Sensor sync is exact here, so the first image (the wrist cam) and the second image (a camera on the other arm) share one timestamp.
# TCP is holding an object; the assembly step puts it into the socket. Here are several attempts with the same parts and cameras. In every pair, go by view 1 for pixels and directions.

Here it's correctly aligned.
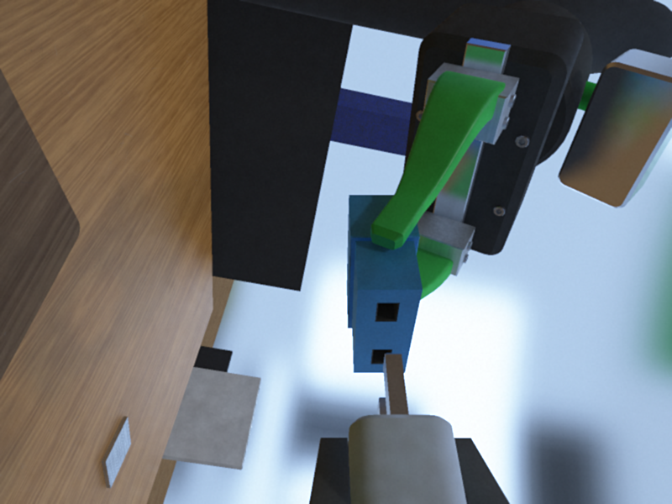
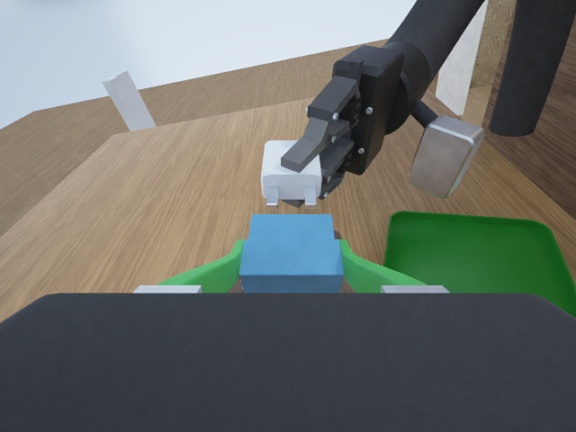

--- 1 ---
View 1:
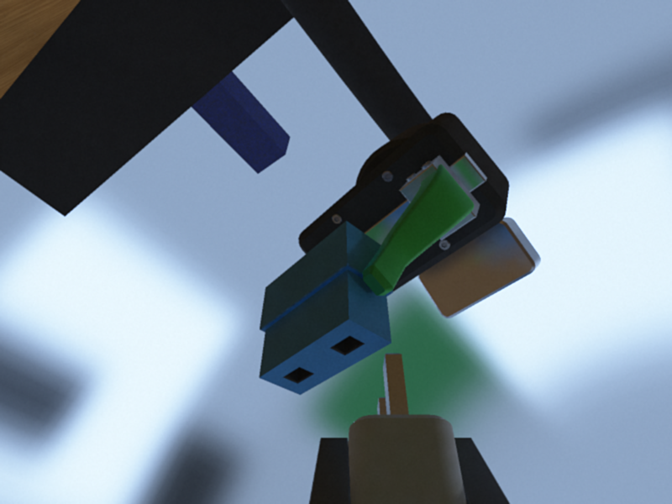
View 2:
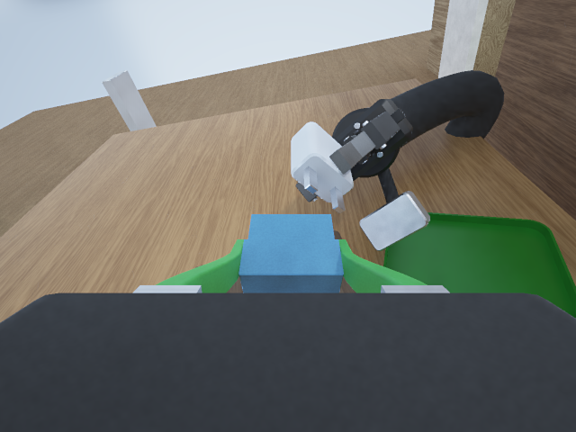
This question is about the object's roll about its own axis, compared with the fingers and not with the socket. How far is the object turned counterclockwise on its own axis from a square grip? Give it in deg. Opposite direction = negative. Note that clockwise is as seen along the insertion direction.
0
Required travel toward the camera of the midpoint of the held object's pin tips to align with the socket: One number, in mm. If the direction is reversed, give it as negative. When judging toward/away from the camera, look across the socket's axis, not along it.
-8.3
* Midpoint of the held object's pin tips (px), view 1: (388, 381)

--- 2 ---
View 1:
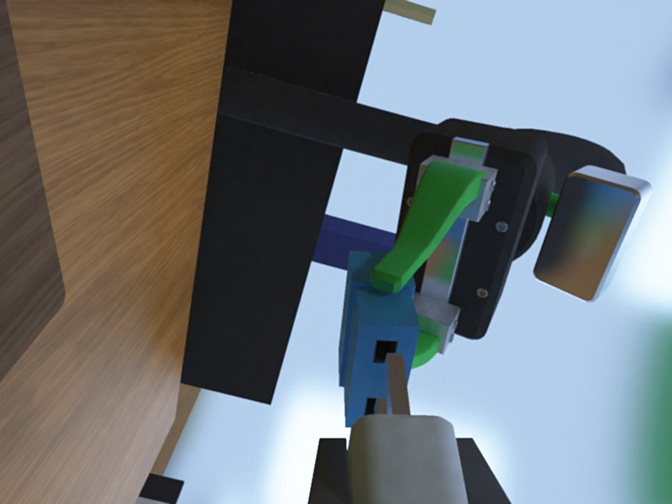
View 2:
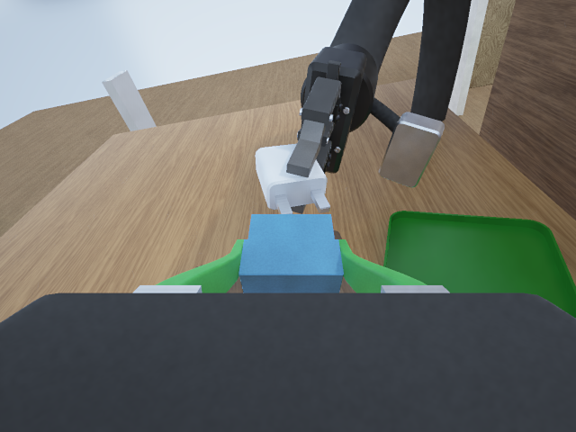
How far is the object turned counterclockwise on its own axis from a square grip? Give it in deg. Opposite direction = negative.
-3
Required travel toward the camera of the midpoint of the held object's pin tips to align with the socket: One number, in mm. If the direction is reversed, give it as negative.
-8.2
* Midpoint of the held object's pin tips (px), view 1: (387, 381)

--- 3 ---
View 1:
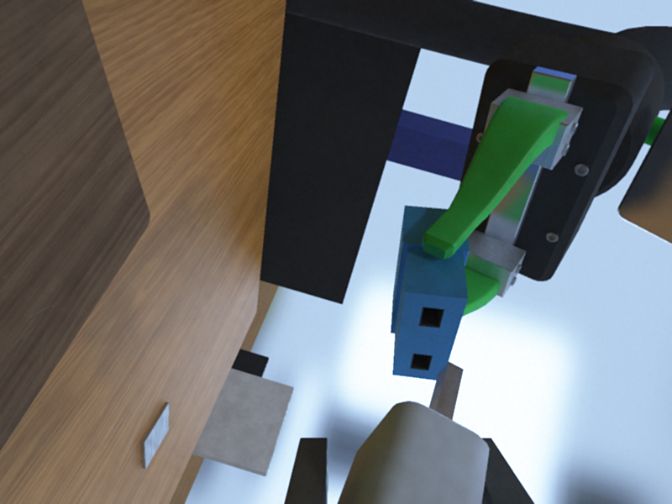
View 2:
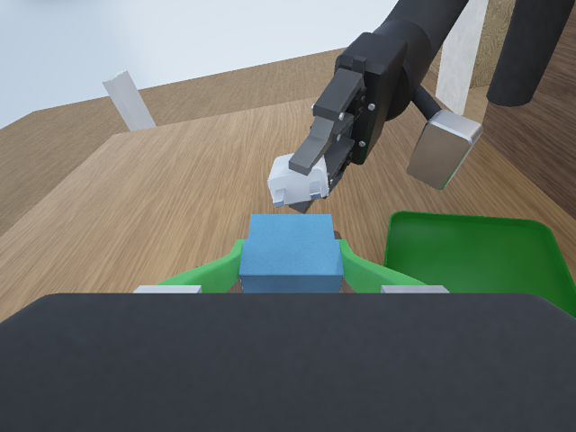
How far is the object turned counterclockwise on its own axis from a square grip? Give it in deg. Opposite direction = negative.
-17
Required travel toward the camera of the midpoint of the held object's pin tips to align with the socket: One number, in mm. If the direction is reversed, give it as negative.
-3.0
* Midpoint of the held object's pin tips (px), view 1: (432, 391)
